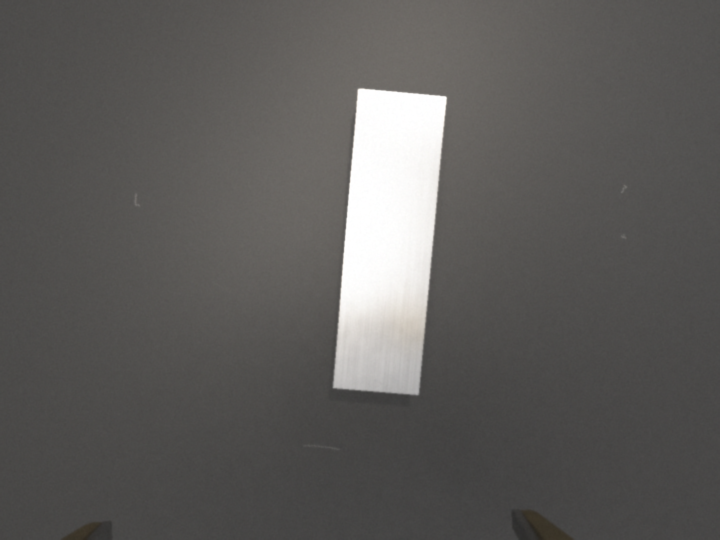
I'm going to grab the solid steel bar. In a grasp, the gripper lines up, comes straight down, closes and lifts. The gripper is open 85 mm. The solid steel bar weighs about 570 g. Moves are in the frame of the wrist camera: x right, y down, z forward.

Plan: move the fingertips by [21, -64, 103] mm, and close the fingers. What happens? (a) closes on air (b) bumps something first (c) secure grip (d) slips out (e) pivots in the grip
c

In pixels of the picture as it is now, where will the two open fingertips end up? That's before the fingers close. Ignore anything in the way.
[287, 249] and [484, 245]

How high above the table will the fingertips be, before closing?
4 mm
